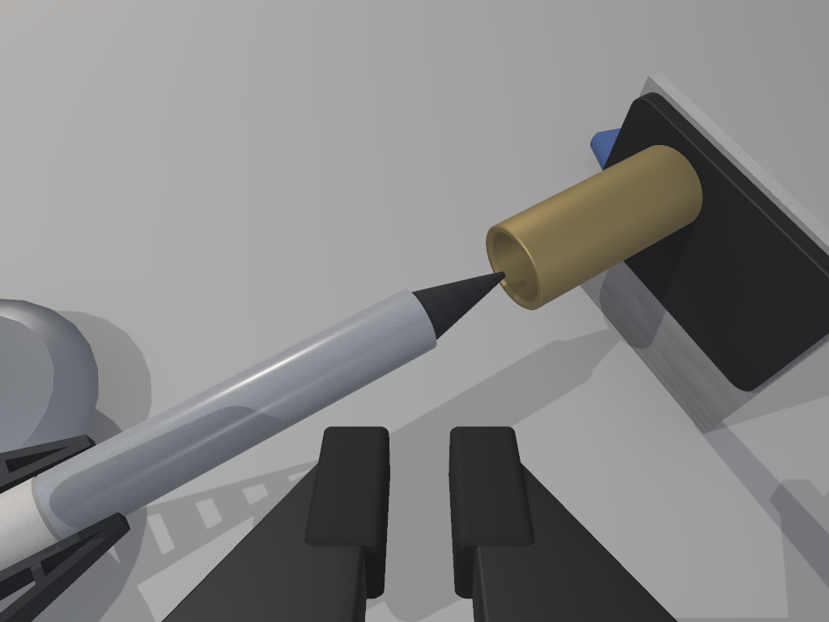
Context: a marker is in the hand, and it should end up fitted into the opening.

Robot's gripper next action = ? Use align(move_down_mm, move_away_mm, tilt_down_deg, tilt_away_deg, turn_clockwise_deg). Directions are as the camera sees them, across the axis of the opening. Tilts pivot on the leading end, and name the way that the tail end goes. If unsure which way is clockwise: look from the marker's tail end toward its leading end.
align(-0.2, -0.6, 0, 0, 0)
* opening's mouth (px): [512, 268]
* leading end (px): [503, 274]
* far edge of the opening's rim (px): [498, 276]
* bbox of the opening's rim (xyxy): [490, 234, 535, 302]
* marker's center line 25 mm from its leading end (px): [427, 314]
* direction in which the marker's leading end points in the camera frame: [0.85, -0.44, 0.28]
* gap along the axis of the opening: 3 mm
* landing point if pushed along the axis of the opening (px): [511, 270]
